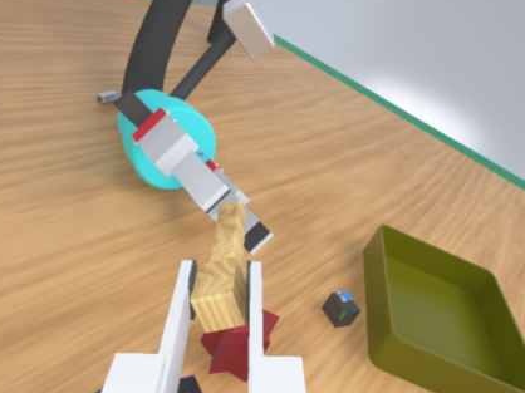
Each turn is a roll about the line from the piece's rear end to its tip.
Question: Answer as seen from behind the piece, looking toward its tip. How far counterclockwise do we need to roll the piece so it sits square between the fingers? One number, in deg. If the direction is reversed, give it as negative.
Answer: -17
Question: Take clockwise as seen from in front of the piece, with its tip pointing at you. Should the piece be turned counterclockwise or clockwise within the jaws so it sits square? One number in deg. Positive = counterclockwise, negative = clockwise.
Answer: 17
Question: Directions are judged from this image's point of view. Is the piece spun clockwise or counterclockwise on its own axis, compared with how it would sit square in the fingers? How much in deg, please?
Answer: 17° counterclockwise
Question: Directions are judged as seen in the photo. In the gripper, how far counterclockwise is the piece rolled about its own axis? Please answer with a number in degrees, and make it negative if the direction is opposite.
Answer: 17
